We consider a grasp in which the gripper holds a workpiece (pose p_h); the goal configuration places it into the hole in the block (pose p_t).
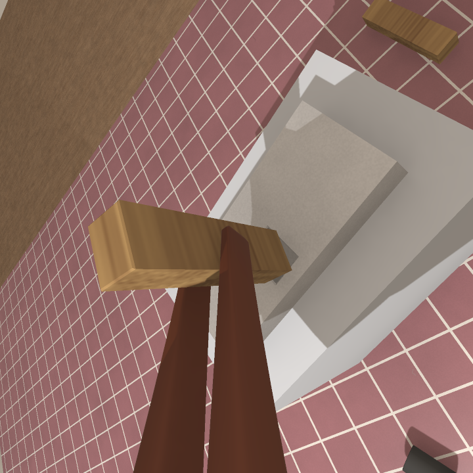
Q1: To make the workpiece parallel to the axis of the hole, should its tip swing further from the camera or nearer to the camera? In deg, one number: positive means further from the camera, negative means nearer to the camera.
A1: -2
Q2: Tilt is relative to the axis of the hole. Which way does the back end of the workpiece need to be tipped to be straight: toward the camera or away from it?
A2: The back end needs to be tipped away from the camera.
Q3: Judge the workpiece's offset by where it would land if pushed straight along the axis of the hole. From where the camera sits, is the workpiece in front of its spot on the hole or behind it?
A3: in front
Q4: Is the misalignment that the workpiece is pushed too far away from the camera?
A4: No
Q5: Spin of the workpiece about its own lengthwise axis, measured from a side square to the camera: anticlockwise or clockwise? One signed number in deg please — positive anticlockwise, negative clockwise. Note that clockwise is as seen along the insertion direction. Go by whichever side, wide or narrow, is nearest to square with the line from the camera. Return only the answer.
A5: 28
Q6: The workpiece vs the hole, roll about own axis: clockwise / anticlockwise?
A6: clockwise
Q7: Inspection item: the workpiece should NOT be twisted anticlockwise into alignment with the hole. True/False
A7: False
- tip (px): (271,257)
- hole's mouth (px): (271,254)
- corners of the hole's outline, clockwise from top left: (267,227), (297,256), (275,283), (248,253)
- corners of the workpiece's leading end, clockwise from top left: (251,244), (276,230), (292,270), (265,283)
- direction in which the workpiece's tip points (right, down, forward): [0.59, 0.08, 0.81]
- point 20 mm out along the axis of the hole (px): (237,252)
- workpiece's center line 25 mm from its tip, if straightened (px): (226,253)
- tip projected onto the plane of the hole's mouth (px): (273,257)
